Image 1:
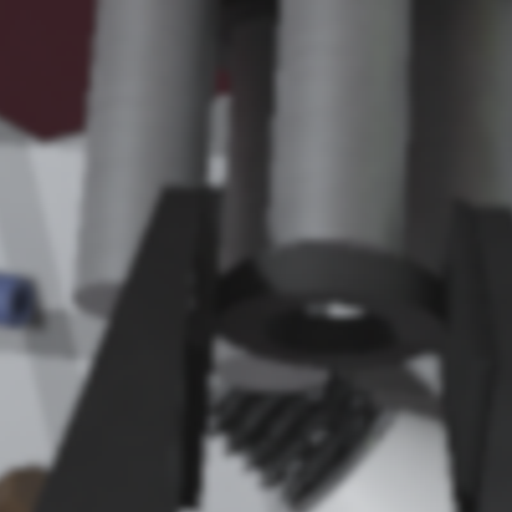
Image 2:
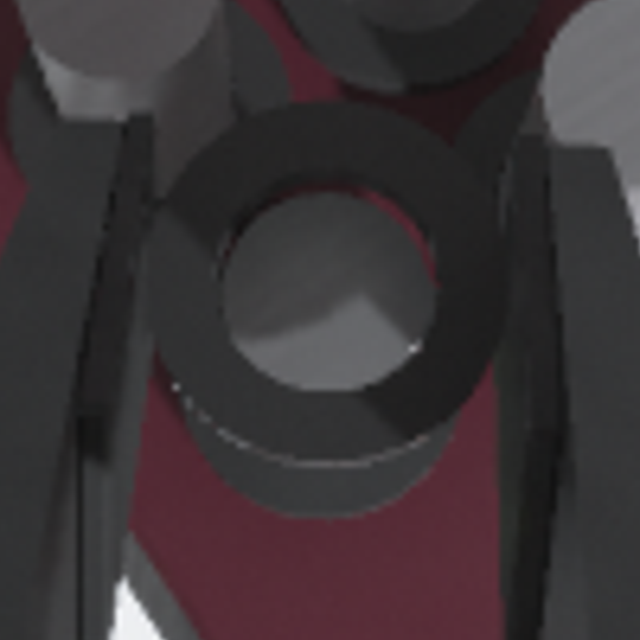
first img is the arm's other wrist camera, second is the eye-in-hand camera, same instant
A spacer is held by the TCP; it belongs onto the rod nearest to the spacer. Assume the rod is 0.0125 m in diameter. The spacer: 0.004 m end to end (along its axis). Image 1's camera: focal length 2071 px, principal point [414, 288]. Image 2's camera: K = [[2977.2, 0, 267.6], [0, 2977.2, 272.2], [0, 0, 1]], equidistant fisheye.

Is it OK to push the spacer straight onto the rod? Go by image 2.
Yes. It's lined up and straight, so slide it straight on.
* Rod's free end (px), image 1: [334, 263]
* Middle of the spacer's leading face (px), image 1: [333, 288]
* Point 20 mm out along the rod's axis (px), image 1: [325, 468]
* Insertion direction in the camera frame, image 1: [0.03, -0.93, 0.37]
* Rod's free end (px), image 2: [325, 295]
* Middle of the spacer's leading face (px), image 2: [326, 290]
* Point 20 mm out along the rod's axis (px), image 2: [328, 243]
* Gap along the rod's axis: 2.6 mm
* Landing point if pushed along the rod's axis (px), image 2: [326, 296]
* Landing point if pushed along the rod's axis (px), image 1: [334, 263]
